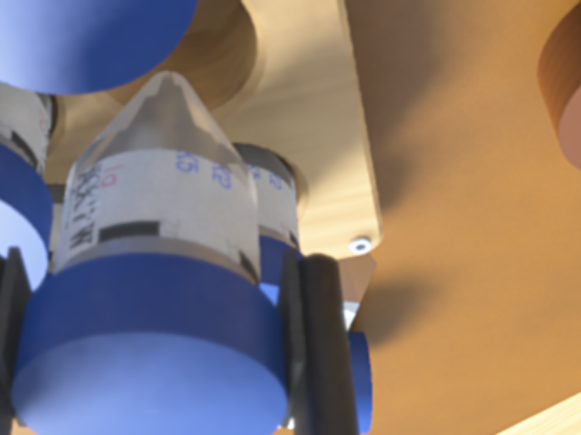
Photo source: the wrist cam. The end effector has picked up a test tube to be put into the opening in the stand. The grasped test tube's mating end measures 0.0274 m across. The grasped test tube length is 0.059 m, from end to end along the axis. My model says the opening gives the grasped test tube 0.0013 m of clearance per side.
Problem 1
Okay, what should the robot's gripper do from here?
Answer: It's lined up and straight, so slide it straight in.
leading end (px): (168, 89)
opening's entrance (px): (169, 55)
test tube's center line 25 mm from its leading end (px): (162, 201)
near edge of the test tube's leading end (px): (169, 71)
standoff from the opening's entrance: 8.4 mm
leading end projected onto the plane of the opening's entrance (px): (169, 56)
